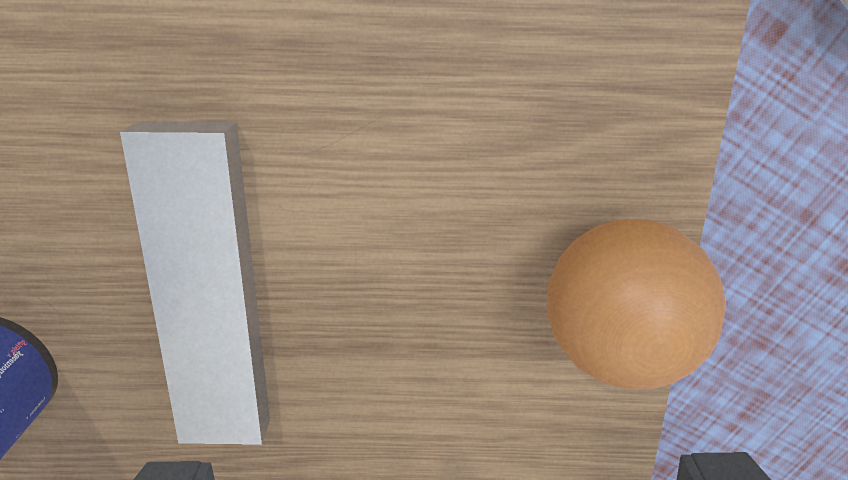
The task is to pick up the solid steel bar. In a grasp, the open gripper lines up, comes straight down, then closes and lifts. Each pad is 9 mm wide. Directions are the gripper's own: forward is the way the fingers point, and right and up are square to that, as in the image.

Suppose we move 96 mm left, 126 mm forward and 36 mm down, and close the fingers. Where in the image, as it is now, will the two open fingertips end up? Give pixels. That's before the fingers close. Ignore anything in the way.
(80, 304) and (285, 300)

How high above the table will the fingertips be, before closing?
21 mm

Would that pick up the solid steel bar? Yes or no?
No

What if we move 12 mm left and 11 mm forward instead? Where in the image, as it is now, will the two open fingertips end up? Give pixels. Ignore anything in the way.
(166, 438) and (586, 431)

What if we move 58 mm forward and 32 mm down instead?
(300, 410) and (585, 405)

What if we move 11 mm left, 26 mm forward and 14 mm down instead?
(212, 441) and (573, 435)

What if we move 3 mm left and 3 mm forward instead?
(203, 467) and (650, 460)

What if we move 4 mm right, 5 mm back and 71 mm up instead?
(136, 55) and (803, 34)
